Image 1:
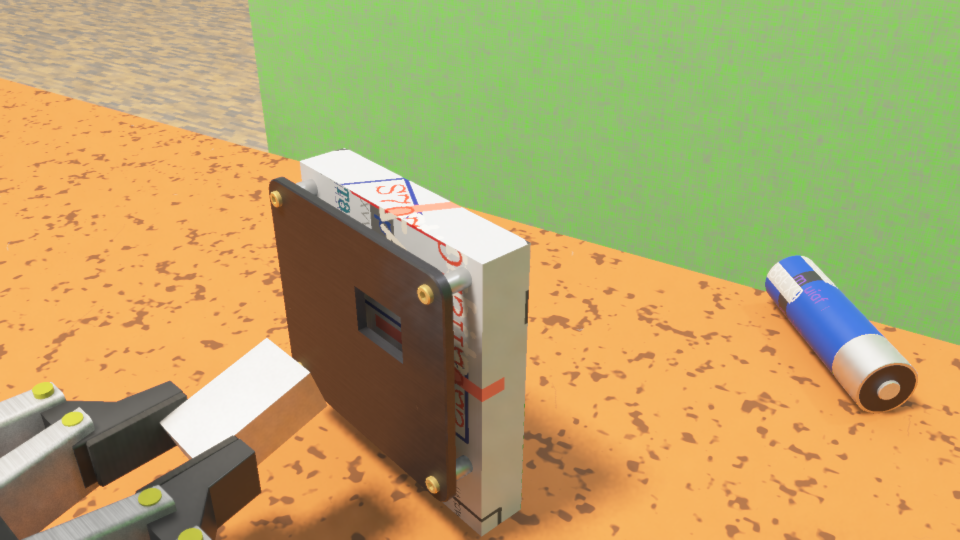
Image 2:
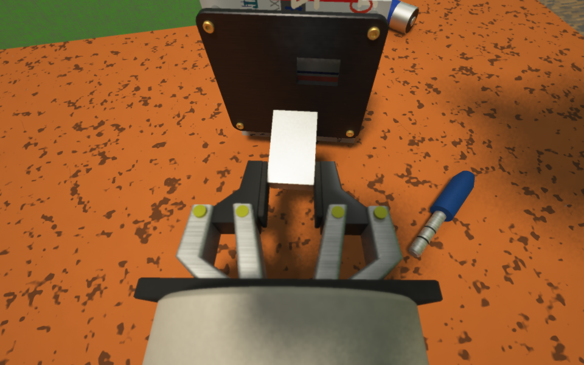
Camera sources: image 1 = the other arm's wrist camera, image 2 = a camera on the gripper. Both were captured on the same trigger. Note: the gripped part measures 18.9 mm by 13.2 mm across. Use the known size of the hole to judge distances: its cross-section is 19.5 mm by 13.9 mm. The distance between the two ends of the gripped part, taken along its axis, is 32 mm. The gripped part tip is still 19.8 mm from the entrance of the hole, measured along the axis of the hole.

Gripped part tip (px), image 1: [297, 371]
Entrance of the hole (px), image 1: [378, 324]
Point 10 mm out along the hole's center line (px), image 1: [344, 339]
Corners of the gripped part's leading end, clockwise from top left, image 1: [266, 337], [309, 372], [327, 405], [285, 370]
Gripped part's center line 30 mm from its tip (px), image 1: [197, 453]
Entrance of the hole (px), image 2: [317, 72]
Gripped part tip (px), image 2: [295, 118]
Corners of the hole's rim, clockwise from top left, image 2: [295, 57], [341, 59], [337, 86], [296, 83]
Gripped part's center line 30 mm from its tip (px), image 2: [291, 182]
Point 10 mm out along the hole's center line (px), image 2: [315, 87]
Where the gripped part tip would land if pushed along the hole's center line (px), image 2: [300, 88]
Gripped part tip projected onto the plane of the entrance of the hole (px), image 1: [362, 341]
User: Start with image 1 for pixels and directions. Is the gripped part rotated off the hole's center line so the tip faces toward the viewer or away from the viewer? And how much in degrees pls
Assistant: Toward, 10 deg
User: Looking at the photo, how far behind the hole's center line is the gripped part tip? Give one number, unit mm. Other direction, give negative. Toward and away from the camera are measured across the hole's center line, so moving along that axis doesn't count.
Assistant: +12.1
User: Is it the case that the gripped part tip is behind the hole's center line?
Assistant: Yes
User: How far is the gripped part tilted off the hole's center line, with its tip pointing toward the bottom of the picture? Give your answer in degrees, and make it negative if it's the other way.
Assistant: -15
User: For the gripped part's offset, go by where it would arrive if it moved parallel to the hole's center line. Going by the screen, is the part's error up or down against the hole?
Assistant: The error is down on the screen.
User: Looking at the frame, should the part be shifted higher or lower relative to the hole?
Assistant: Higher
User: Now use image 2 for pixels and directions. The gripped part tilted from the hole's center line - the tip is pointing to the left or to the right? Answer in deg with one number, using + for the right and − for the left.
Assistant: -4
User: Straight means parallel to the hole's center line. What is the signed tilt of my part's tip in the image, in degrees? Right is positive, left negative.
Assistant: -4°
